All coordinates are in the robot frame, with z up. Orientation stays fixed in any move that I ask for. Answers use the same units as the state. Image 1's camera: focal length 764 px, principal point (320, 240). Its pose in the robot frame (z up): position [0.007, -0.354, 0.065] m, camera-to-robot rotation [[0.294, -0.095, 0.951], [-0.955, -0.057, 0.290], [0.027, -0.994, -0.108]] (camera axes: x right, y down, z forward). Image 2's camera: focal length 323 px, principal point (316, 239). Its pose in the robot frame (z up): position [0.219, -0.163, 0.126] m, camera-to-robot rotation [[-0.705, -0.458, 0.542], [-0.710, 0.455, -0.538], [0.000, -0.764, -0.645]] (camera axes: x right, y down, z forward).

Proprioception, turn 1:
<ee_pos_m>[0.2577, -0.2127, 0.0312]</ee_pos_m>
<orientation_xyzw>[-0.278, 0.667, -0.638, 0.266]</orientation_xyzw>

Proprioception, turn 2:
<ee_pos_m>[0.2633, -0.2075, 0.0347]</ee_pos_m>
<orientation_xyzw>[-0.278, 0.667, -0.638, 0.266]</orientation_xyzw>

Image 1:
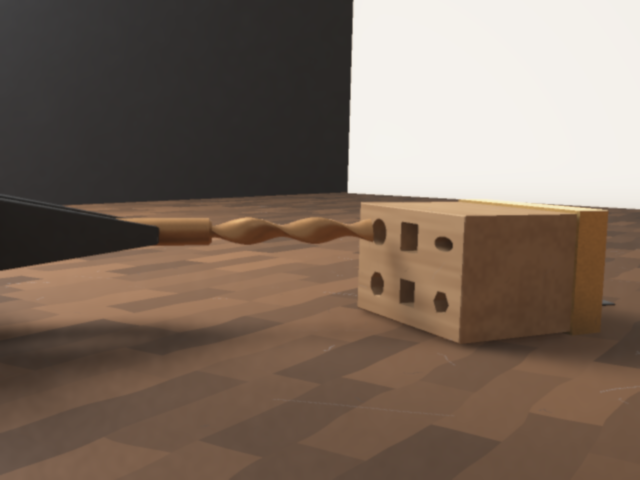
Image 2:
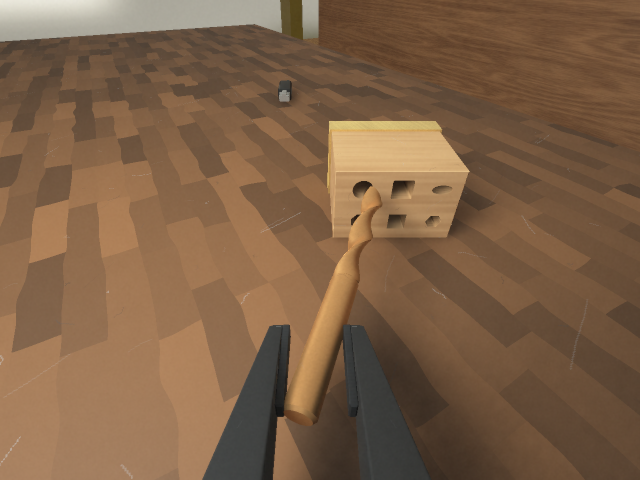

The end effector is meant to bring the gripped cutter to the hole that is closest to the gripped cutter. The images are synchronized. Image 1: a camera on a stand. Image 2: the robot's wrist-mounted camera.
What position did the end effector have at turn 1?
[0.2577, -0.2127, 0.0312]
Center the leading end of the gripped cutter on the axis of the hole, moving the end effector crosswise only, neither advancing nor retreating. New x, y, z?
[0.2671, -0.2037, 0.0332]
